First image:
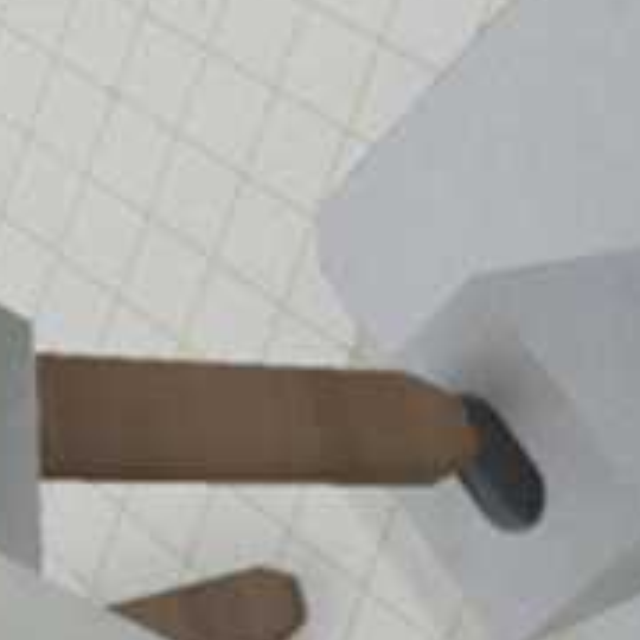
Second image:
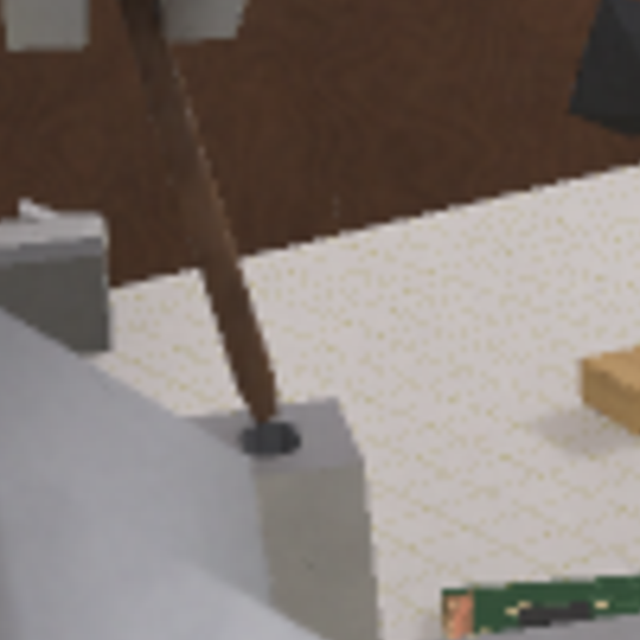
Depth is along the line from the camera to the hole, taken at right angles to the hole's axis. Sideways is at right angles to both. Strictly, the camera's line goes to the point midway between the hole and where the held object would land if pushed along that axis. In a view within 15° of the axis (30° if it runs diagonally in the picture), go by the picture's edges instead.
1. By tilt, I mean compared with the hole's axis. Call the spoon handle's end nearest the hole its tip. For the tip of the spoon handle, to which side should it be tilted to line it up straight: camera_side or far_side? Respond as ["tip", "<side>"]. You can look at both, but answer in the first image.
["tip", "far_side"]

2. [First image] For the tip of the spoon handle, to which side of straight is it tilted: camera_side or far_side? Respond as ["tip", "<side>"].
["tip", "camera_side"]

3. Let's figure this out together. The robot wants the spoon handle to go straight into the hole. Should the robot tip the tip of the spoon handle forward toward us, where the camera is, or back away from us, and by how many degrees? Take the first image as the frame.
Back away from us, 17 degrees.

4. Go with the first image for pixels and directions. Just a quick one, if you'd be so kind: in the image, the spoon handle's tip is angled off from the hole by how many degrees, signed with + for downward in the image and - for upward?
+13°

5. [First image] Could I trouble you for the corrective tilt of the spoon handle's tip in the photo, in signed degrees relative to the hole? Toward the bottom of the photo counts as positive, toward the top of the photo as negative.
-13°

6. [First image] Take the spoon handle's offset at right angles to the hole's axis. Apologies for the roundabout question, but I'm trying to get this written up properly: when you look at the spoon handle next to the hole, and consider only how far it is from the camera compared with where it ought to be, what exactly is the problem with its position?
It's too far from the camera

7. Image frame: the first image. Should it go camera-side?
Yes.

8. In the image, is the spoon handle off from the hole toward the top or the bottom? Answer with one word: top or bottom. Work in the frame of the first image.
top

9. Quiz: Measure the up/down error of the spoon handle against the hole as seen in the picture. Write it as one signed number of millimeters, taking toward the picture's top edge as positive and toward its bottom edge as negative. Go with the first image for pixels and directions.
+2.6 mm

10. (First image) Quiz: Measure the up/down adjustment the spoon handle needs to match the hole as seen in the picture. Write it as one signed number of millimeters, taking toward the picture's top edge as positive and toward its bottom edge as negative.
-2.6 mm

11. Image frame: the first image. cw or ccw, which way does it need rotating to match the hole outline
ccw

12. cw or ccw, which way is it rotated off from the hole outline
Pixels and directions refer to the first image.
cw
